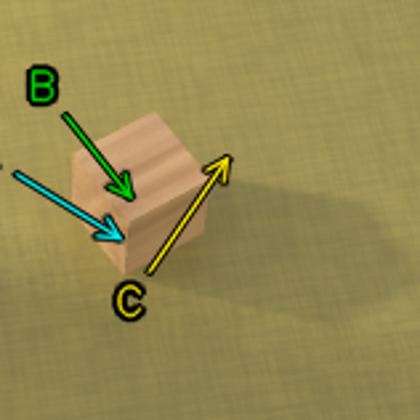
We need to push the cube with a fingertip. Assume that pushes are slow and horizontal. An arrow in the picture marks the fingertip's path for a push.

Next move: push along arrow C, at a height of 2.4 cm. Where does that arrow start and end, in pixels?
From [149, 272] to [227, 159]

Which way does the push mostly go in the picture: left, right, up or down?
up

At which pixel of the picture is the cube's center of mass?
[139, 193]

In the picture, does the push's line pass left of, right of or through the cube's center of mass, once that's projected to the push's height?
Right of it

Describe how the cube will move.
It slides, and turns counterclockwise by about 25° (seen from above).
